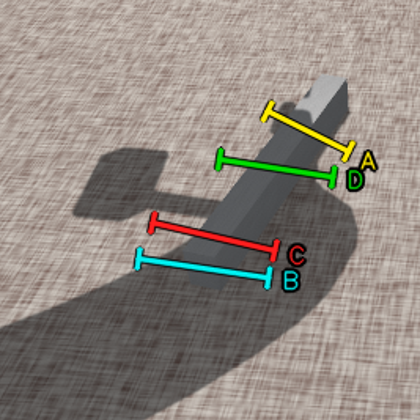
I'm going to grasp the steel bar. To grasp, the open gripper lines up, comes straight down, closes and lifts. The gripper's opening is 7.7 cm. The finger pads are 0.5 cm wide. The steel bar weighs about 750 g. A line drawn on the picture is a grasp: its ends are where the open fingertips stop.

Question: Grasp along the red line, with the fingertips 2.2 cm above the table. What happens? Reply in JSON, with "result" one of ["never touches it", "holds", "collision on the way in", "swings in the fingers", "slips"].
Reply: {"result": "swings in the fingers"}
